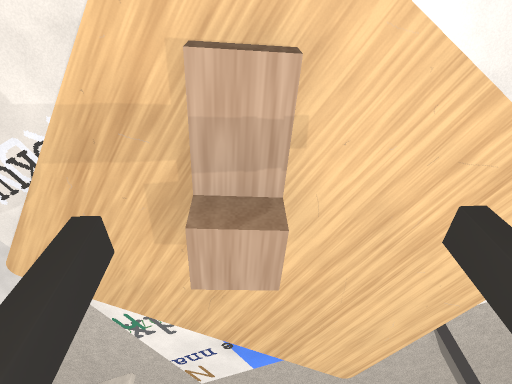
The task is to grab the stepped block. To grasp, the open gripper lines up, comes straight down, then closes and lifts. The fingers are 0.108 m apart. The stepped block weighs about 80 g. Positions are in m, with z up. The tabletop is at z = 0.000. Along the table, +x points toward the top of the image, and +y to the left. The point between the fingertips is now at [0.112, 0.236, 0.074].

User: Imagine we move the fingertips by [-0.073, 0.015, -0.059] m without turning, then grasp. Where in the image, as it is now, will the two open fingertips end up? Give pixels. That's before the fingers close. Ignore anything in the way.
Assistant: [152, 257] and [329, 252]

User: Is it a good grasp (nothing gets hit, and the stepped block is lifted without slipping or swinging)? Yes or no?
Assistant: Yes

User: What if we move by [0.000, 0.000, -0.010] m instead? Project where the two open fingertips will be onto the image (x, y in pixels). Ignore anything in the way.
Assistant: [119, 214] and [433, 206]

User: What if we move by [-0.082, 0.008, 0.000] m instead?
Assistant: [139, 365] and [369, 356]

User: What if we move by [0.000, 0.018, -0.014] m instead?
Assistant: [70, 208] and [377, 200]

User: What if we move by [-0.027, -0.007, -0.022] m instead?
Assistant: [161, 246] and [413, 239]
